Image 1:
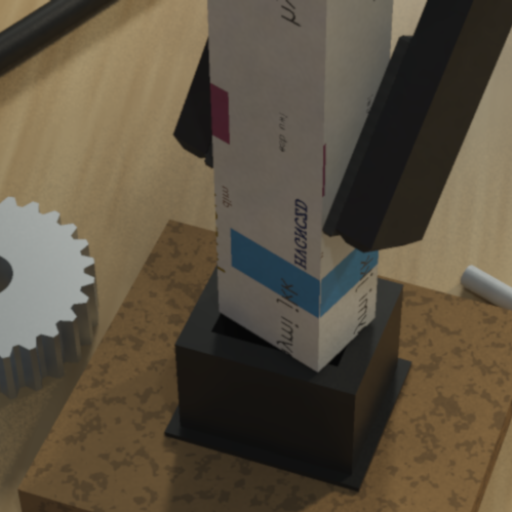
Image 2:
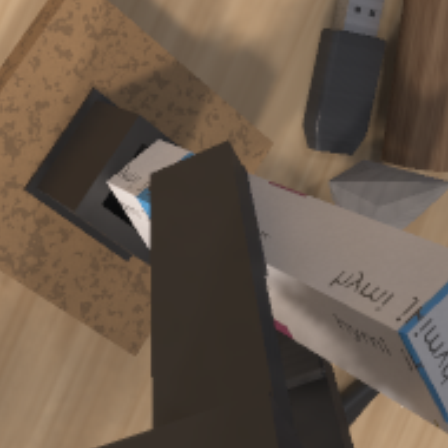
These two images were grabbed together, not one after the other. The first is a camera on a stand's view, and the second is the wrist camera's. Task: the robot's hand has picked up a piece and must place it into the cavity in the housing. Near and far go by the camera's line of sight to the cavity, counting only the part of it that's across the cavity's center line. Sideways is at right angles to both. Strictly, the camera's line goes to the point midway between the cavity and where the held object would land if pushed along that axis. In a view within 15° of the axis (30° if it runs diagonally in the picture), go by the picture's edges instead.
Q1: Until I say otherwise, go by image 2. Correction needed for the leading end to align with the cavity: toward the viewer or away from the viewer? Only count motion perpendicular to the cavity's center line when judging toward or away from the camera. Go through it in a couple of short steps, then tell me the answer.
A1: Image 2: leading end at (153, 195), cavity at (155, 199)
Image 1: leading end at (297, 316), cavity at (290, 314)
Let g be the gap along the axis, d the offset away from image 2's camera, and s the offset downward in image 2
s ≈ -0.5 mm
In image 2 it looks -0.8 mm out along the axis: 0.56 g + 0.83 d = -0.8
In image 1 it looks 1.0 mm across the axis (right is positive): -0.98 d + 0.18 s = 1.0
Solving: g = 0.2 mm, d = -1.1 mm
Answer: away
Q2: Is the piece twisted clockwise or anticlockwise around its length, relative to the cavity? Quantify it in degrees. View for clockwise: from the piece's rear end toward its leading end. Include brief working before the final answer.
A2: Across its leading end, its midline runs from (129, 215) to (176, 176)
Matched to the cavity, that would run from (136, 221) to (170, 169)
So it's rolled about 19° clockwise
Answer: clockwise, 19 degrees
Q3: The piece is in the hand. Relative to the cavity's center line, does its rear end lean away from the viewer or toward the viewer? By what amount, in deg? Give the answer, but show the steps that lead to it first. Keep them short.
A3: Leading end at (153, 195)
50 mm back along its center line: (307, 271)
If it were straight, that would be at (307, 271)
The difference has a component of 0.0 px away from the viewer
At about 4.67 px/mm, that's 0.0 / 4.67 = 0.0 mm
Its rear end leans asin(0.0 / 50) = 0° that way
Answer: 0 degrees
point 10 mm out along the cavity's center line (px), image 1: (291, 271)
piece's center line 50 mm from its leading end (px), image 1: (299, 77)
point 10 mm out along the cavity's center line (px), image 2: (180, 211)
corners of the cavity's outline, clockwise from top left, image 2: (142, 142), (207, 194), (168, 253), (101, 204)
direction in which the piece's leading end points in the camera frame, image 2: [-0.39, -0.14, 0.91]
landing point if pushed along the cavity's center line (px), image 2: (153, 195)
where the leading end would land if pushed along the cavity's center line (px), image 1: (297, 317)
